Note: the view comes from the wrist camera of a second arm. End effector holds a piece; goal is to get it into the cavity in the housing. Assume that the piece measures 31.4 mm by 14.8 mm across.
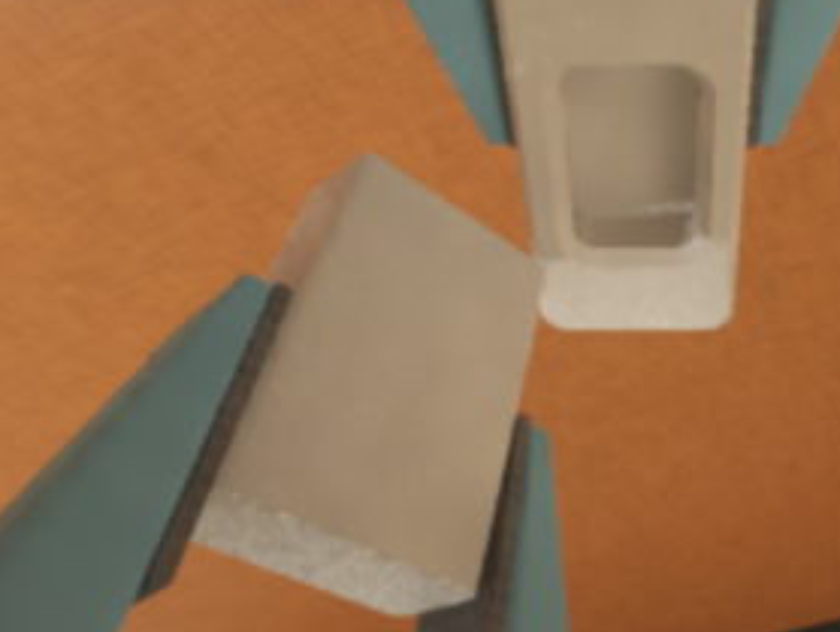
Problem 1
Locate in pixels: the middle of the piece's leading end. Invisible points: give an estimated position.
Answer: (432, 234)
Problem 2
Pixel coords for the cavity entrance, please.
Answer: (631, 175)
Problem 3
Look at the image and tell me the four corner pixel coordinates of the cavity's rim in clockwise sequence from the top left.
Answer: (554, 74), (701, 74), (696, 258), (573, 258)
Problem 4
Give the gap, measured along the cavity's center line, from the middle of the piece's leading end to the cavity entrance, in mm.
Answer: 6.9 mm
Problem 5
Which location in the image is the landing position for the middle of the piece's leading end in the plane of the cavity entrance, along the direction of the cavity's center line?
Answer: (443, 197)
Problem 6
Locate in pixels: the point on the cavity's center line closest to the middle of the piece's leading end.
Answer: (629, 211)
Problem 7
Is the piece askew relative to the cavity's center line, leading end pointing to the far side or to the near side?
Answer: Near side
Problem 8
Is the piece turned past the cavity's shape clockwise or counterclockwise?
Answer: counterclockwise
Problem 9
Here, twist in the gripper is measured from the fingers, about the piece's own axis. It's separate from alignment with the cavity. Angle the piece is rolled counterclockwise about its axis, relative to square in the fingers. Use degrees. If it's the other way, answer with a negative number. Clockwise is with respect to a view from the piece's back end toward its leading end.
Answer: 0.1
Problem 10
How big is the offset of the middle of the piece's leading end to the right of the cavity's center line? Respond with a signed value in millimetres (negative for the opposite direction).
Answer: -25.3
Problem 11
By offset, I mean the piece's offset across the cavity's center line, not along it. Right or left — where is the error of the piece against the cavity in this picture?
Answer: Left
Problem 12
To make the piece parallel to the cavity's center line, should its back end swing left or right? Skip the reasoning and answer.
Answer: Right
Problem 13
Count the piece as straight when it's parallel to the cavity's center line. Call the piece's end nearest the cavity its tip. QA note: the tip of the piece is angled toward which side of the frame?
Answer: Right
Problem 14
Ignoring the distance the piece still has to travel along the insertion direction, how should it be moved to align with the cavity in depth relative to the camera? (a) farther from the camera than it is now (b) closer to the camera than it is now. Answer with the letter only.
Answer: b
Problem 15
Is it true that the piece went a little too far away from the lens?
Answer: Yes
